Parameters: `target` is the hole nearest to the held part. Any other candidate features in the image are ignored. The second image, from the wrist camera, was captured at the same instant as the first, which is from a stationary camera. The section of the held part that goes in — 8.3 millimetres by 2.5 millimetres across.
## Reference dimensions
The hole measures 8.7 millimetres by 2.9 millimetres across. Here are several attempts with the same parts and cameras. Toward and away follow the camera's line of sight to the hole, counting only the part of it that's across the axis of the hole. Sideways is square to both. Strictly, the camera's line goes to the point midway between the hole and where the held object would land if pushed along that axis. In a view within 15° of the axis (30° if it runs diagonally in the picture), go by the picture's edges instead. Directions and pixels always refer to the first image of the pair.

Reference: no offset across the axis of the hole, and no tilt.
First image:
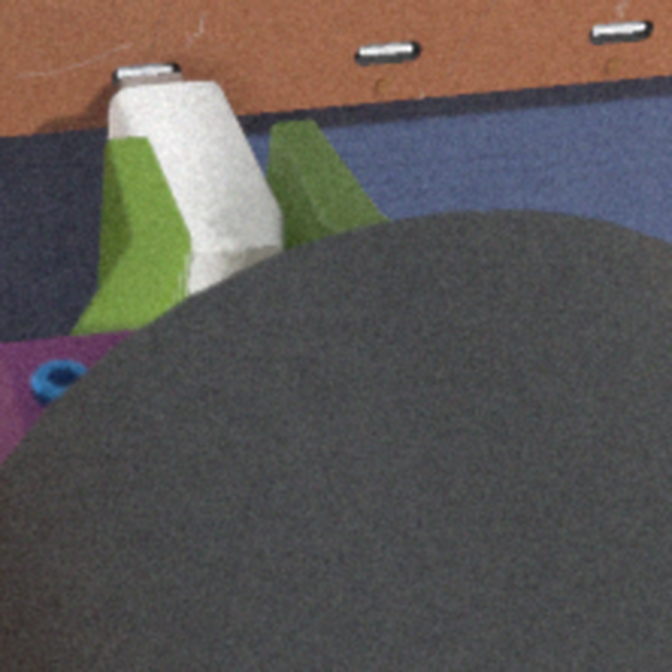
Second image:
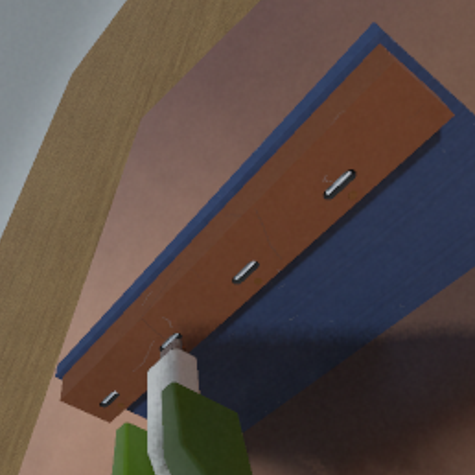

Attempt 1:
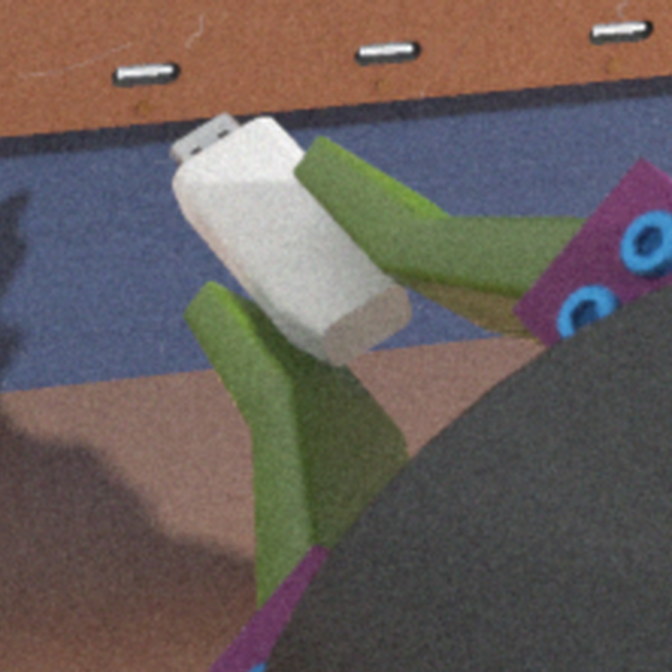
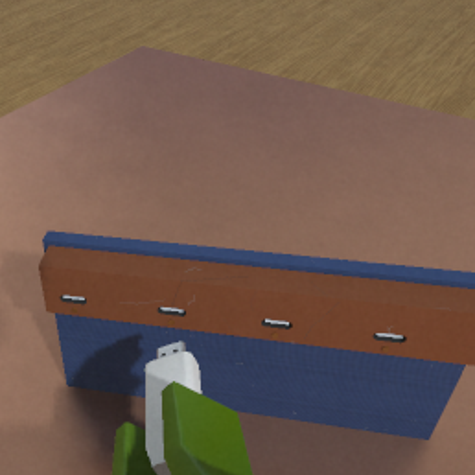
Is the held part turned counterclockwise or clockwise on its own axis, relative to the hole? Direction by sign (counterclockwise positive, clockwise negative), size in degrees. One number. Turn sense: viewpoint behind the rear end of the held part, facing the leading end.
23

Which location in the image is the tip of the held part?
[199, 135]

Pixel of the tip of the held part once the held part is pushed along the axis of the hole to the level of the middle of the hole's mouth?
[166, 65]

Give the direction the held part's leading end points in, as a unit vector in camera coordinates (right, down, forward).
[-0.40, -0.68, 0.62]
